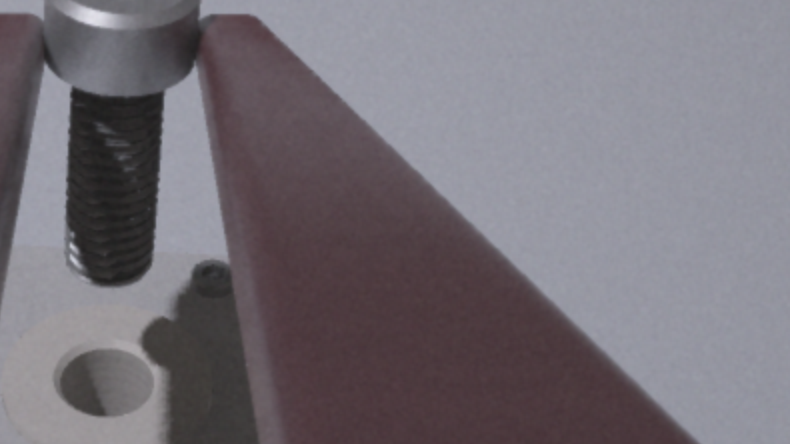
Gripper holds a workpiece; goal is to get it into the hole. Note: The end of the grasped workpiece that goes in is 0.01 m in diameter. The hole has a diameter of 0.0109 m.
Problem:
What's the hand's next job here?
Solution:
It's lined up and straight, so push it straight in.

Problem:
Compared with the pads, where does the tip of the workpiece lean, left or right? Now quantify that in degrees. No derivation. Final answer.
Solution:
Left, 2°

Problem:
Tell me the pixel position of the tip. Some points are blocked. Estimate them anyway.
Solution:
(108, 260)

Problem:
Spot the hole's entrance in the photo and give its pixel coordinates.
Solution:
(107, 376)

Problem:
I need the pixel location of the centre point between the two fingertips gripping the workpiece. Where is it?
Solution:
(120, 41)

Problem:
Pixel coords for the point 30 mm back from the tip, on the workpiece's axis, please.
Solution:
(120, 28)

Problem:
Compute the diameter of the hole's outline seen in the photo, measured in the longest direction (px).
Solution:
94 px

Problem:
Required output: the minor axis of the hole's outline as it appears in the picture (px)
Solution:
68 px

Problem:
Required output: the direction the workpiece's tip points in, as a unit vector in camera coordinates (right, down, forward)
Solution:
[-0.05, 0.88, 0.48]

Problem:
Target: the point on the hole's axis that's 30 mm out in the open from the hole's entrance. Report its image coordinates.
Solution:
(109, 165)

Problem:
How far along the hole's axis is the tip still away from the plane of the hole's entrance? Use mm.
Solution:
17 mm

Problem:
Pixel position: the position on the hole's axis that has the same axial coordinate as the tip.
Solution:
(108, 259)

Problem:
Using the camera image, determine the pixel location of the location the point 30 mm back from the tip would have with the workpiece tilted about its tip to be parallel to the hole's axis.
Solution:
(111, 26)

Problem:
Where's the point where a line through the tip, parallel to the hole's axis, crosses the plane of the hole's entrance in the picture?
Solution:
(107, 377)
